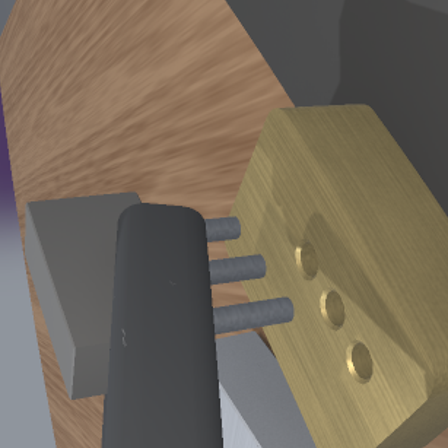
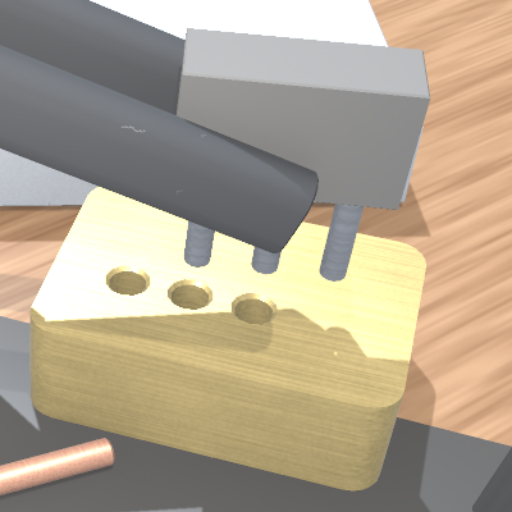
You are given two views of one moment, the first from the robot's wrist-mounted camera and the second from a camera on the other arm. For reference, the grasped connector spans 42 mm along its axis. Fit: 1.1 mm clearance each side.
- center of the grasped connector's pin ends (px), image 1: (260, 266)
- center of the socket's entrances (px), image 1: (332, 309)
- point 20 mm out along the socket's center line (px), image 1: (240, 328)
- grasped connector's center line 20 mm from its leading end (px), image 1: (164, 278)
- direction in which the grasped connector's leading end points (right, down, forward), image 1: [0.94, -0.13, 0.32]
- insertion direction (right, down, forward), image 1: [0.93, -0.17, 0.32]
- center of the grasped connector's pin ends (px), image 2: (264, 265)
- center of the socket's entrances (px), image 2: (190, 294)
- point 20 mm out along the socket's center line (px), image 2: (200, 208)
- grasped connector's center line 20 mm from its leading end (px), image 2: (282, 175)
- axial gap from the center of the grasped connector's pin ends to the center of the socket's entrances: 10 mm
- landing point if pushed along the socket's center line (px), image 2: (257, 308)
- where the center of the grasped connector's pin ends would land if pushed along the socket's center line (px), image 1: (305, 258)

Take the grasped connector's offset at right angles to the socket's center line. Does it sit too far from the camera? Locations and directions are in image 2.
No.

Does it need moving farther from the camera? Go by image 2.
Yes.

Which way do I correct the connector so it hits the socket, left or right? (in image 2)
left

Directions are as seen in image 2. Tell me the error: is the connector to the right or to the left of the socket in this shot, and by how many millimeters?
To the right, 12 millimeters

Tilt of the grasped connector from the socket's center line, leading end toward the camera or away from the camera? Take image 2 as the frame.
away

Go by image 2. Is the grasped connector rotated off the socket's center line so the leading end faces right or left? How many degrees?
1° left

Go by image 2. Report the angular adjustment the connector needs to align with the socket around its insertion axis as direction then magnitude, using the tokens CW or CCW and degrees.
CW 11

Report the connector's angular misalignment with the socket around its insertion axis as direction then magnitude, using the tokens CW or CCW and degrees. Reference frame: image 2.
CCW 11
